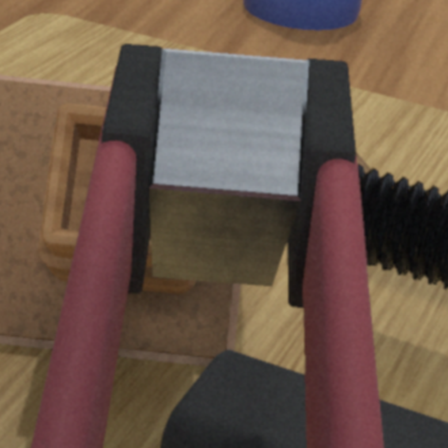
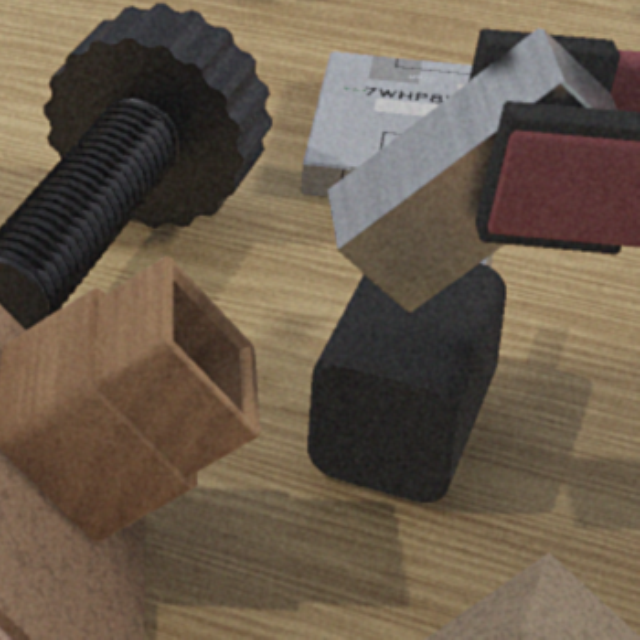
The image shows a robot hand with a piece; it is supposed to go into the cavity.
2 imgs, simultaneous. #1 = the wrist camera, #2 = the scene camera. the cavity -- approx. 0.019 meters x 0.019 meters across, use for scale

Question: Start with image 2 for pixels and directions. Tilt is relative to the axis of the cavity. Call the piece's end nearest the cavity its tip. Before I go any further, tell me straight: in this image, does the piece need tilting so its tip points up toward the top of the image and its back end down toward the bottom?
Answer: Yes
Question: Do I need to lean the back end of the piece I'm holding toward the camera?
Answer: No.
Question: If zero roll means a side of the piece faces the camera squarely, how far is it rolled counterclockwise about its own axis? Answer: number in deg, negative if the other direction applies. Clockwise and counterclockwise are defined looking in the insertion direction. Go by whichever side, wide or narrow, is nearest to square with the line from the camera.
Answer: 31.0
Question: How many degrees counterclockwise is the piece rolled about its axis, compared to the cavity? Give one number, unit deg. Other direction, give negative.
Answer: 1.4
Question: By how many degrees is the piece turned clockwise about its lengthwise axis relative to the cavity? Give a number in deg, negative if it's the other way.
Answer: -1.4
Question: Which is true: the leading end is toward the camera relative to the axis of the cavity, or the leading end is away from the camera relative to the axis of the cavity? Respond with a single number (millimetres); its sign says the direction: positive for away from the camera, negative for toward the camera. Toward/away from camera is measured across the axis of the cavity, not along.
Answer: 20.1
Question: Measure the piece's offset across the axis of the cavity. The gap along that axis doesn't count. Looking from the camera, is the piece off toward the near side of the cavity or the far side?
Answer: Far side
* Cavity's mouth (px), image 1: (121, 179)
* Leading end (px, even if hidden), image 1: (216, 225)
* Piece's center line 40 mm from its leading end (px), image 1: (228, 139)
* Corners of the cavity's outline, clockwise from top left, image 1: (74, 120), (181, 132), (169, 239), (59, 227)
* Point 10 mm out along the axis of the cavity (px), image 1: (118, 167)
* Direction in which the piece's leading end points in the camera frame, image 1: [-0.02, 0.32, 0.95]
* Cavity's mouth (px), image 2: (213, 343)
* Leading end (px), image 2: (366, 251)
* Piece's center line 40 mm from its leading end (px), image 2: (556, 111)
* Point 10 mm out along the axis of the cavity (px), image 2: (261, 314)
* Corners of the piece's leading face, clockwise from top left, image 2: (328, 195), (393, 252), (405, 310), (337, 250)
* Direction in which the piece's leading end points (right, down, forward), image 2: [-0.66, 0.61, 0.43]
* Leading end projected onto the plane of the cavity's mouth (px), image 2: (247, 323)
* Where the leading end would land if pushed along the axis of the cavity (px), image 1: (213, 249)
